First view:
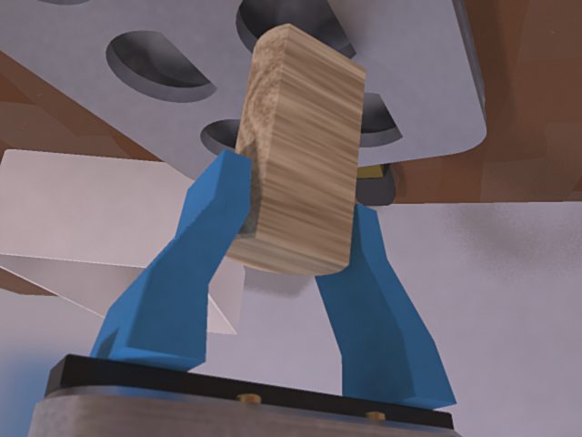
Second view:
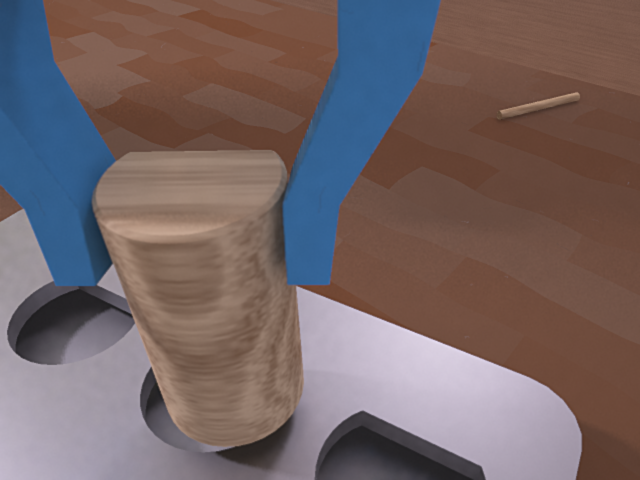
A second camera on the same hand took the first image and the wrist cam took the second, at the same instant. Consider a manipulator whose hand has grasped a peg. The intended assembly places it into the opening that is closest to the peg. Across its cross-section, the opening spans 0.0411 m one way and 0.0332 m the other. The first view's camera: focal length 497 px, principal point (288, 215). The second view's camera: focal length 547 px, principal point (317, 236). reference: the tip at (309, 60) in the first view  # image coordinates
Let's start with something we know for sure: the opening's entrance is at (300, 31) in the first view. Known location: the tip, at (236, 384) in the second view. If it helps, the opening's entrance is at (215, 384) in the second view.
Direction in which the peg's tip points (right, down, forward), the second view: [0.03, 0.77, 0.64]

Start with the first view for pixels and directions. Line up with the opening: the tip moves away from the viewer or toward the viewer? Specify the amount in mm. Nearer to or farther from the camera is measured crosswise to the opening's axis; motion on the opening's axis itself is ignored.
Toward, 7.1 mm
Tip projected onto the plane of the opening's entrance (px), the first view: (311, 47)
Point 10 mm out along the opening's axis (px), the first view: (297, 56)

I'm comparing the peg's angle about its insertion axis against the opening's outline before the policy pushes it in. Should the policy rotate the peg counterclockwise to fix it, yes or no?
No.

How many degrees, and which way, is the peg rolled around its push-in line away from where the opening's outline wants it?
28.1° counterclockwise.

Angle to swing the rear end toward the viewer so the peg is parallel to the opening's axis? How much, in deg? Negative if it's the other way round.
0.6
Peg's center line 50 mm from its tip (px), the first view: (290, 203)

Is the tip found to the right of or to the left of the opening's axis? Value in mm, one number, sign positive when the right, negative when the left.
3.9

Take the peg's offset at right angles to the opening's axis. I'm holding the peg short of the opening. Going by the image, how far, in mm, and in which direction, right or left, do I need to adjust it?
3.9 mm, left
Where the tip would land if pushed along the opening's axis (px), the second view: (238, 396)

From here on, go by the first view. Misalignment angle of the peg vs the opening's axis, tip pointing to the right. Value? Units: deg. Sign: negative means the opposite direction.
1.7

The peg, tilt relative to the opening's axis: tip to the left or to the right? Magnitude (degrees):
Right, 1.7°
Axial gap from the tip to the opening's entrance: 5.3 mm
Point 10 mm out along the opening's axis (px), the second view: (210, 361)

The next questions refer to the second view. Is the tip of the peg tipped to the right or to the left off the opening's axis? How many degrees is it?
Right, 1.5°

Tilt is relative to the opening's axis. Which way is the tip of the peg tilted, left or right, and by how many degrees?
Right, 1.5 degrees

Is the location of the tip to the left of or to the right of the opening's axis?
Right

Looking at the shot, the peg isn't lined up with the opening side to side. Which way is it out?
Right
